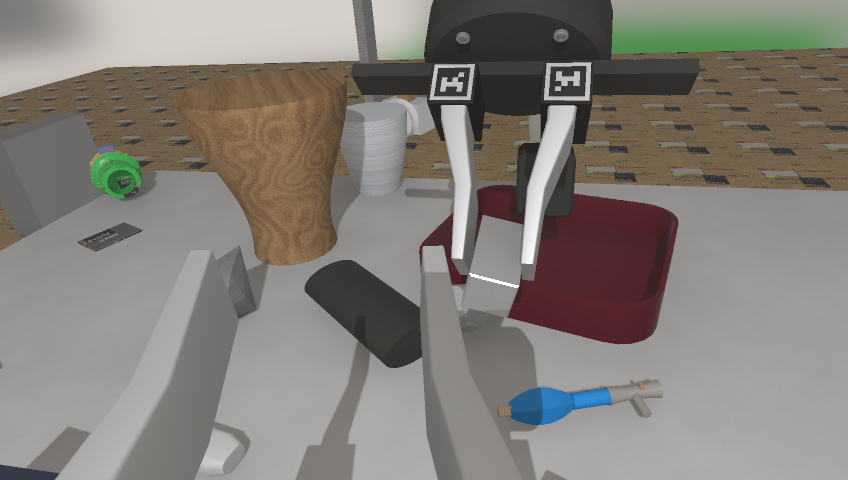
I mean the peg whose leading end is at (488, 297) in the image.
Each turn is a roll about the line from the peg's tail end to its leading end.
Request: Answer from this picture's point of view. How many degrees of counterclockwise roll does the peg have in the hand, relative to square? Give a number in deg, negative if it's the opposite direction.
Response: -14
